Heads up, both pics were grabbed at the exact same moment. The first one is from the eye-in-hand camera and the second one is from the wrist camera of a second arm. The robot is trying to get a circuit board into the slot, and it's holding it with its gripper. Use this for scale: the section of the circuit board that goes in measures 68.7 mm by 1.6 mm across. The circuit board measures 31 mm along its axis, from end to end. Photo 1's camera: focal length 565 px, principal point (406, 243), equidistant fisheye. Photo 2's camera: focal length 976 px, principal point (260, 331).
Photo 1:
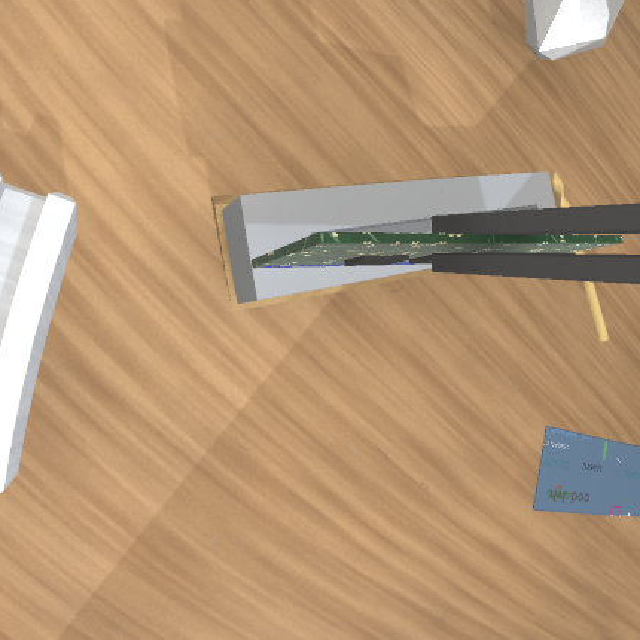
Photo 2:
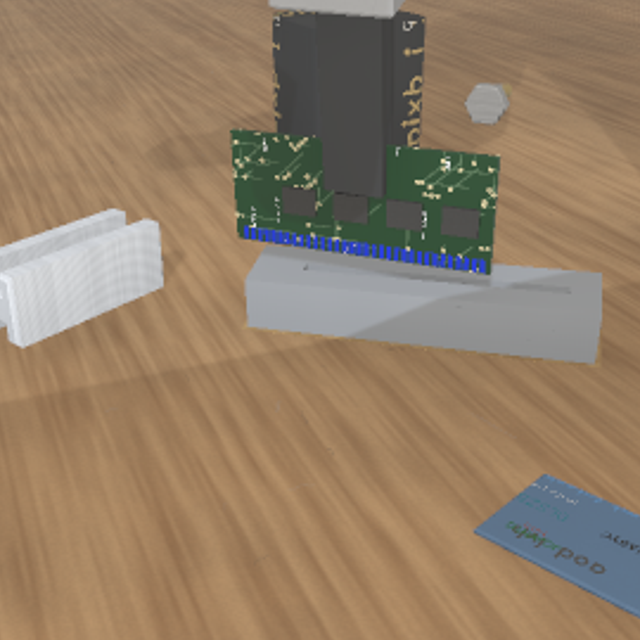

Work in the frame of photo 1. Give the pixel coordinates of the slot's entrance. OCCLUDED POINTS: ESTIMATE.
(442, 222)
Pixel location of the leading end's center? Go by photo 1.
(407, 261)
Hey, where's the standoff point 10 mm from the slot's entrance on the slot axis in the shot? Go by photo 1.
(467, 215)
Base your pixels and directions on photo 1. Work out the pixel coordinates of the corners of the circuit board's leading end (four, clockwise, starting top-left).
(258, 259), (518, 255), (519, 261), (258, 268)
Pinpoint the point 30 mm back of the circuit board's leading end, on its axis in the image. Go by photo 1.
(503, 239)
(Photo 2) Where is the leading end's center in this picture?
(358, 254)
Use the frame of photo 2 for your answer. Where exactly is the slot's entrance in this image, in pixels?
(432, 278)
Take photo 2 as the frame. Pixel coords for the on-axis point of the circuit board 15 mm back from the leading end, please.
(358, 201)
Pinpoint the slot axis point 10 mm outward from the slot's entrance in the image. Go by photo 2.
(434, 244)
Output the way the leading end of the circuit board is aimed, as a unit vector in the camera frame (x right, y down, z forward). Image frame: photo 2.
[0.05, 0.85, 0.53]
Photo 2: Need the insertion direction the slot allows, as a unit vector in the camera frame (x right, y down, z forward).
[0.05, 0.85, 0.53]
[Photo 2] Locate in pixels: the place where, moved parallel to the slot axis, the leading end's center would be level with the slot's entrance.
(358, 286)
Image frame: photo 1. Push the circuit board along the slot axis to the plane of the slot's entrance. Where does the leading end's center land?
(384, 266)
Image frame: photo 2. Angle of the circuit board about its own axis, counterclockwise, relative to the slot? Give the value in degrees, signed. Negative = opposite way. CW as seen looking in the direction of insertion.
-7
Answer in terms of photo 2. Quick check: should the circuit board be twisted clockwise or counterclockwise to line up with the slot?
counterclockwise
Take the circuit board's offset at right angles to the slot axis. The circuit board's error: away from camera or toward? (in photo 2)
Toward the camera.
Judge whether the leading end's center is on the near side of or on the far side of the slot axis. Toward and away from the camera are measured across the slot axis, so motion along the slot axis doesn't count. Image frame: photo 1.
Near side
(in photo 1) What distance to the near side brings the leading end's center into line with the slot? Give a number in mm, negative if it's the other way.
-19.2
